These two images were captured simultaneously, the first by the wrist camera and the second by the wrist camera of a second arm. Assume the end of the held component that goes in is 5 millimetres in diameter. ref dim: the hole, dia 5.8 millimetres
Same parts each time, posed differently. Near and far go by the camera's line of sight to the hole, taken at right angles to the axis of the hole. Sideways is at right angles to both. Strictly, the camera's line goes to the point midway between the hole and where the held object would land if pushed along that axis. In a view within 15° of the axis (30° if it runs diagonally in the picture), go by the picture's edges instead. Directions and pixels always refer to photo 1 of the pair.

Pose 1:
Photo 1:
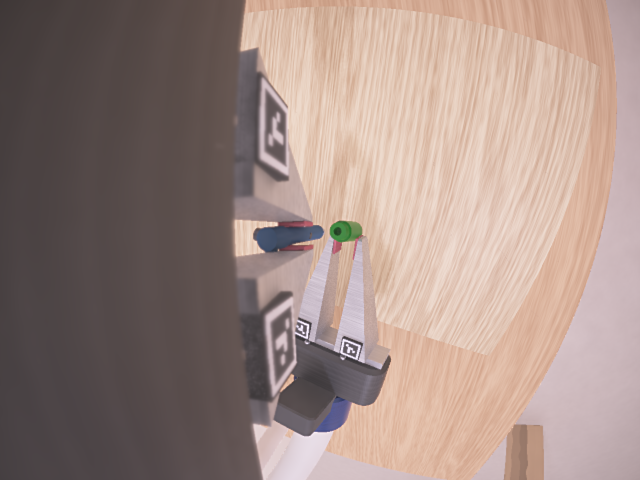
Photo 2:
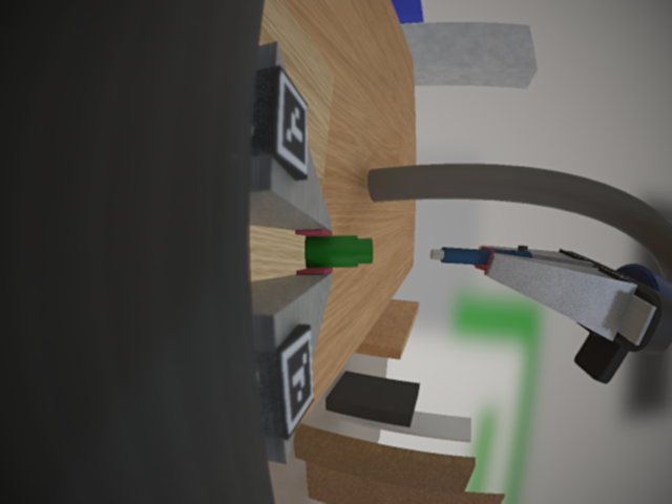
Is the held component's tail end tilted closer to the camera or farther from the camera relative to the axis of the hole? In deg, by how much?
4° closer
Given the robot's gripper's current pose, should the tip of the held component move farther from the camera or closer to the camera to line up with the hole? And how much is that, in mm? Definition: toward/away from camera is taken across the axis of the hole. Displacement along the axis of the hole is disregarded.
2.3 mm farther
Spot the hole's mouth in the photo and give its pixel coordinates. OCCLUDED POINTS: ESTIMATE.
[337, 231]

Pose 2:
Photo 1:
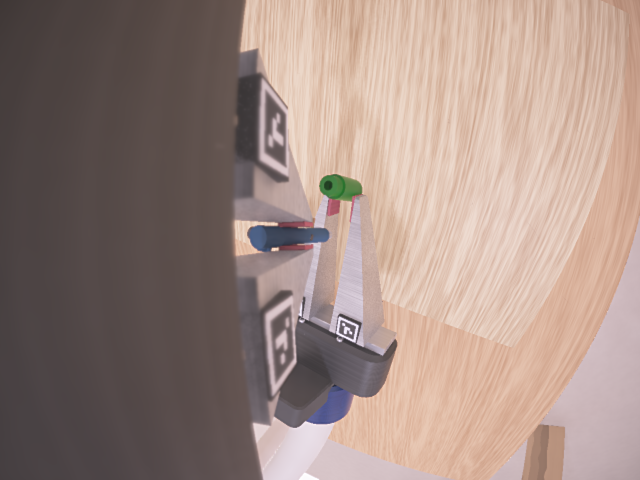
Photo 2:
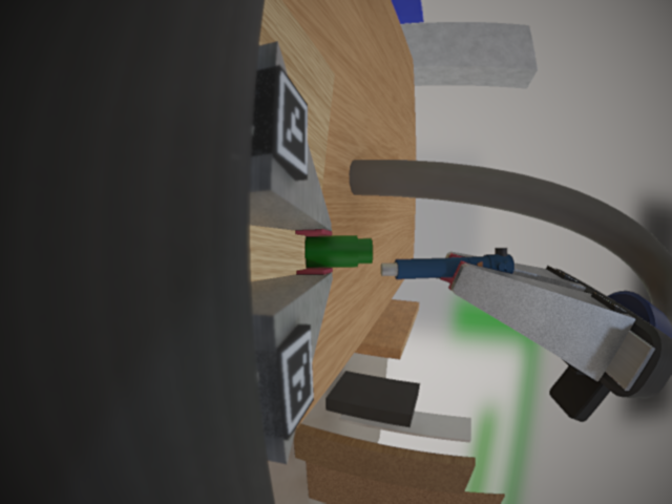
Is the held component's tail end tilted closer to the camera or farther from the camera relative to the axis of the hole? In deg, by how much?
0°
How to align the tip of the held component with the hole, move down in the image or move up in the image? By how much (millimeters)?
27.6 mm up
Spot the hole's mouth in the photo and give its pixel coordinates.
[328, 185]

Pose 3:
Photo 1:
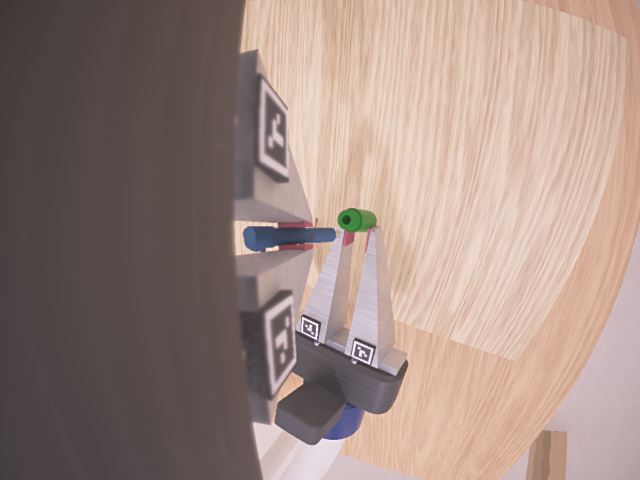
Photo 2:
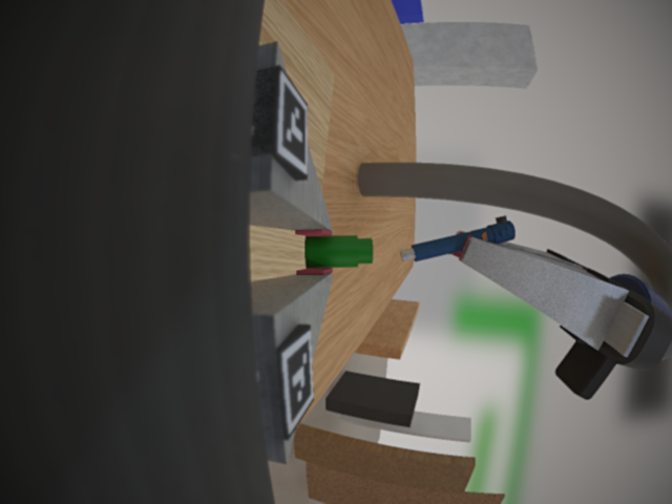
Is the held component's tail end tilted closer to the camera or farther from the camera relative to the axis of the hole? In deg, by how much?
12° farther
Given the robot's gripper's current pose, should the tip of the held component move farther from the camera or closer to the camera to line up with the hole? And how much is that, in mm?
0.8 mm farther
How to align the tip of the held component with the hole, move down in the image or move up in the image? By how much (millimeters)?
8.3 mm up
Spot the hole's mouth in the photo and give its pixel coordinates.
[346, 219]

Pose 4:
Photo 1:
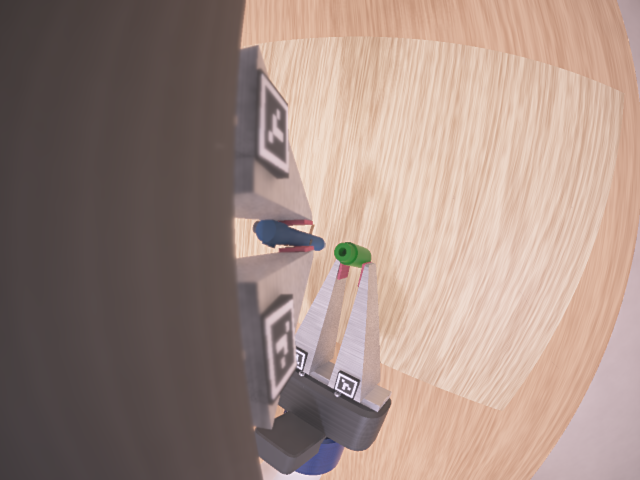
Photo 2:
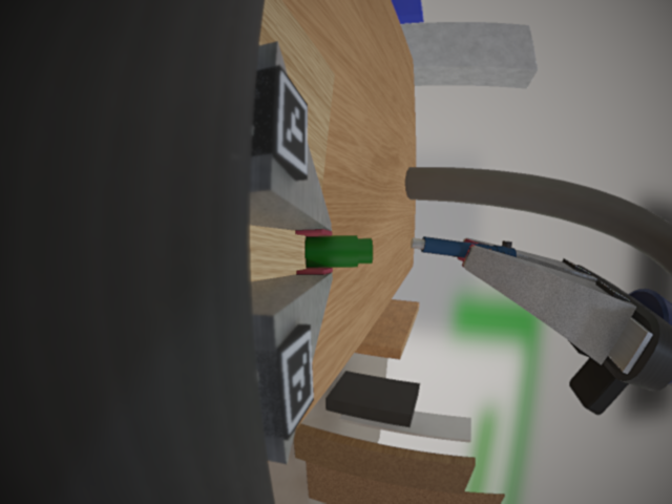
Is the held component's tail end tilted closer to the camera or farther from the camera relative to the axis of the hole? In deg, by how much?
8° closer
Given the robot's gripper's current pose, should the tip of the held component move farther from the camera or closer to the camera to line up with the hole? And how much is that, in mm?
3.3 mm closer
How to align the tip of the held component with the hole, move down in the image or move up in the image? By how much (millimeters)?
0.6 mm down
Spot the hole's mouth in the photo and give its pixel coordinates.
[342, 252]

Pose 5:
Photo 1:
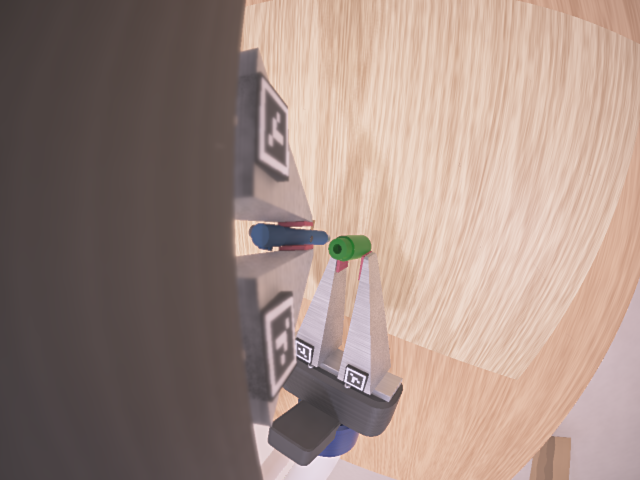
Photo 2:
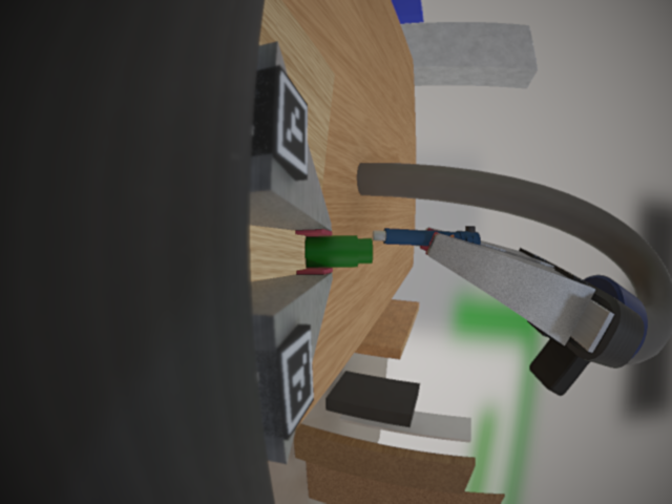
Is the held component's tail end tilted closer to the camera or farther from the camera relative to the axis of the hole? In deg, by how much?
4° closer
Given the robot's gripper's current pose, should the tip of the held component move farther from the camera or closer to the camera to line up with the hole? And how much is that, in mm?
5.4 mm closer
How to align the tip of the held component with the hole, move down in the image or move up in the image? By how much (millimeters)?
6.5 mm down
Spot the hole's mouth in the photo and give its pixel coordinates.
[337, 249]

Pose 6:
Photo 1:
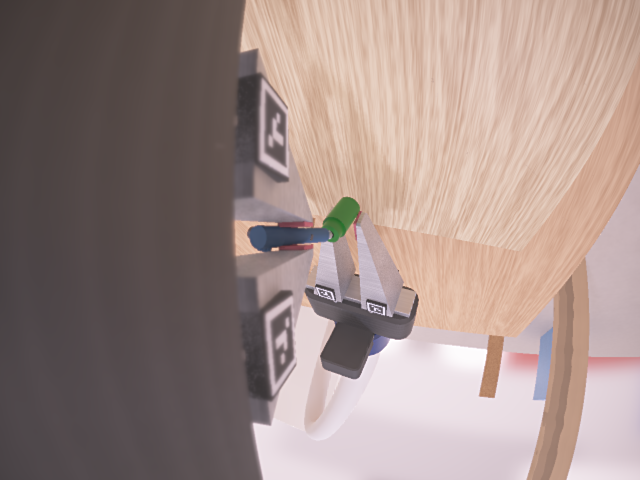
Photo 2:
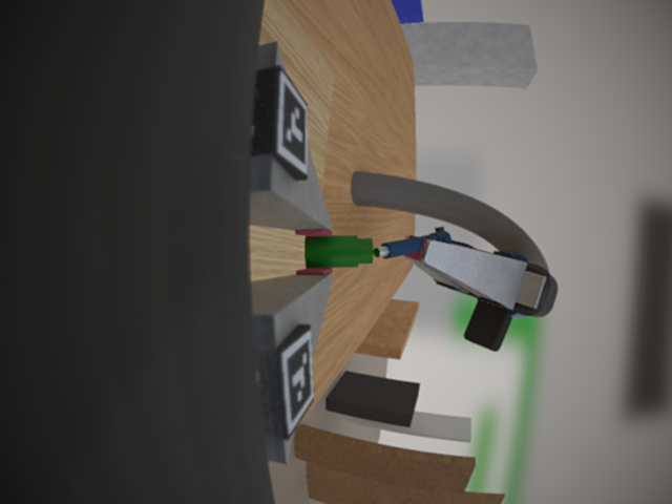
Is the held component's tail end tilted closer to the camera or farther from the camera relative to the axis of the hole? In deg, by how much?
26° closer
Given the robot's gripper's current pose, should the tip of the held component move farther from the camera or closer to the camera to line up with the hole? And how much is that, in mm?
1.9 mm farther
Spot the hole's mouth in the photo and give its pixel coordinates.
[329, 234]
